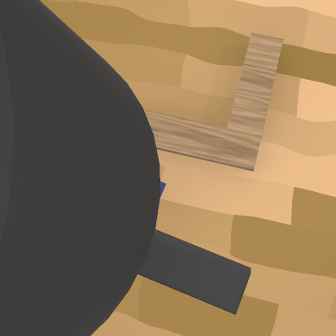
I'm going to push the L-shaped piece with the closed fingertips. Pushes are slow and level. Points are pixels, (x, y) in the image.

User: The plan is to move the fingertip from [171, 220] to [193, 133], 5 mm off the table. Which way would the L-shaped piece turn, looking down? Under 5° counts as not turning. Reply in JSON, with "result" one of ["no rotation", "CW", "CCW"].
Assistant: {"result": "CW"}

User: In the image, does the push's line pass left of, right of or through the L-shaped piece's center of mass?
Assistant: Left of it

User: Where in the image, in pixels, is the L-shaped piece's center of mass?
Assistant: [219, 116]

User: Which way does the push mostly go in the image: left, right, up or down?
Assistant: up
